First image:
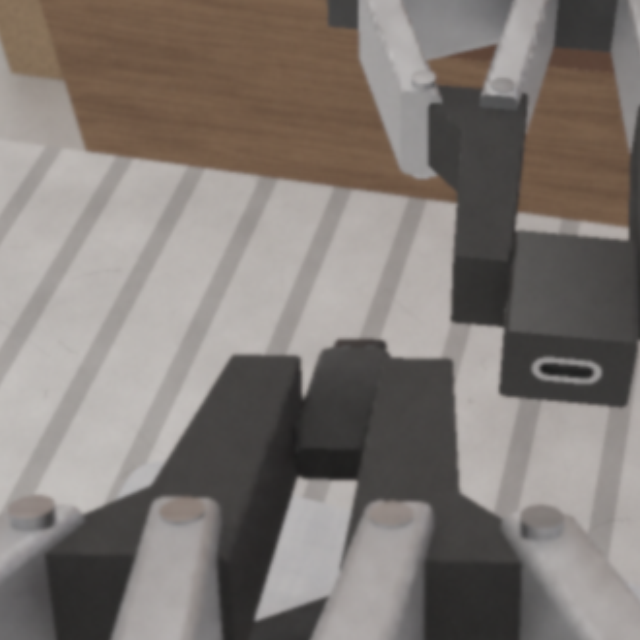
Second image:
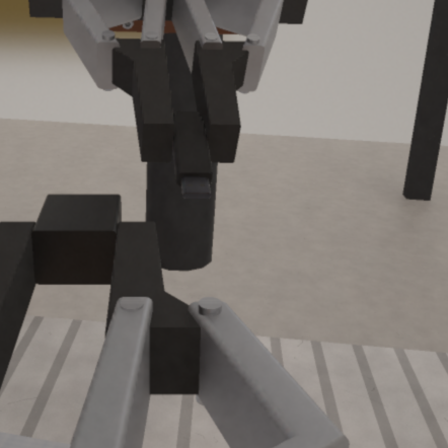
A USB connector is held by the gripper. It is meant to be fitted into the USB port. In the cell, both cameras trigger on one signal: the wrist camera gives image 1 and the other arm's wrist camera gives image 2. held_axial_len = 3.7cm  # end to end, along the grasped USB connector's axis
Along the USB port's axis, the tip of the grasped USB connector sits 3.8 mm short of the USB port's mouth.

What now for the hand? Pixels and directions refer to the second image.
Tilt the USB connector's back end 4° right and 22° to the far side, pivoting on its leading end. Turn it 3° clockwise, as seen from its back end. Shift the USB connector 31.7 mm left and 7.0 mm to the far side. Then guide it straight in.

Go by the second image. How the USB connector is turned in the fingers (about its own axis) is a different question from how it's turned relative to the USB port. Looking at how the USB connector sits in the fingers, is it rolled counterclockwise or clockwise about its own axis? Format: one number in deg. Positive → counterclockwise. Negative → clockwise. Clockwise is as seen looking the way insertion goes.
0
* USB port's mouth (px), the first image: [566, 370]
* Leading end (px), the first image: [360, 345]
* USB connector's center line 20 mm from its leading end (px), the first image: [345, 403]
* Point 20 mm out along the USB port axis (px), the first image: [561, 470]
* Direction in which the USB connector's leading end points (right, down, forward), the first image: [0.00, -0.38, 0.93]
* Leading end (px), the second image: [196, 196]
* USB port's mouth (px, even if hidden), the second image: [84, 218]
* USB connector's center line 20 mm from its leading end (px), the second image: [190, 150]
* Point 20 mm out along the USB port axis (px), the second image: [91, 192]
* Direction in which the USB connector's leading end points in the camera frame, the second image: [0.05, 0.69, -0.72]
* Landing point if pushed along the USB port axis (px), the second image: [197, 201]
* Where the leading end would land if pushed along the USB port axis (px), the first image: [364, 327]

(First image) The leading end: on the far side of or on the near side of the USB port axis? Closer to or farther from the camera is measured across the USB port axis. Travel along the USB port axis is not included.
Near side

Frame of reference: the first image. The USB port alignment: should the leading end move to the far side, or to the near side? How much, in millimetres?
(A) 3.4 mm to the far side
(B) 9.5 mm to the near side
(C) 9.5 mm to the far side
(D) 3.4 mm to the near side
A
